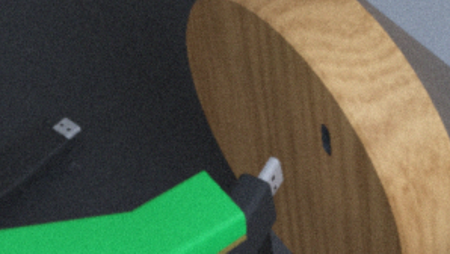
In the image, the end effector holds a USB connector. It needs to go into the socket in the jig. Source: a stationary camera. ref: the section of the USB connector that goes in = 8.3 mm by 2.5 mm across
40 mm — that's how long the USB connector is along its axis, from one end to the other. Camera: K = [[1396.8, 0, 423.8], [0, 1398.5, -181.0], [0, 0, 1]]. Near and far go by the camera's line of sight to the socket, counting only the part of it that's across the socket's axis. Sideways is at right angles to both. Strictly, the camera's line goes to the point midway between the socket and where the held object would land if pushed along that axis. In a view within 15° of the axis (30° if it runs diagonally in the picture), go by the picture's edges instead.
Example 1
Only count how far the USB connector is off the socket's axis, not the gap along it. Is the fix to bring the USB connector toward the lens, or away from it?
Toward the lens, 5.3 mm.

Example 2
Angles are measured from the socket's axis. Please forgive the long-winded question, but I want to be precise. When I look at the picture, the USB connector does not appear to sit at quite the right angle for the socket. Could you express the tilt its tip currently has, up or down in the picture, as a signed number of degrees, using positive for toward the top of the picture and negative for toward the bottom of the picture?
+22.0°

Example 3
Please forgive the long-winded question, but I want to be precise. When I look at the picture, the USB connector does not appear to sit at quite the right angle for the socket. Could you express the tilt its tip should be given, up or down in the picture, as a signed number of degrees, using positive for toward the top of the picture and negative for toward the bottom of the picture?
-22.0°

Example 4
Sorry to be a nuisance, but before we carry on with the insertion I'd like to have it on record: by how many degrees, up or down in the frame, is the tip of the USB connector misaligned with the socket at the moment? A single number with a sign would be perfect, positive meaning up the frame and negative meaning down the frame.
+22.0°

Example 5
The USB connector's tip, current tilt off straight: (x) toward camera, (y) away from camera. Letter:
y

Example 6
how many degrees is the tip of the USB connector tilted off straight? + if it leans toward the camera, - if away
-8.3°

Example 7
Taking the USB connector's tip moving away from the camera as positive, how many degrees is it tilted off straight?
8.3°
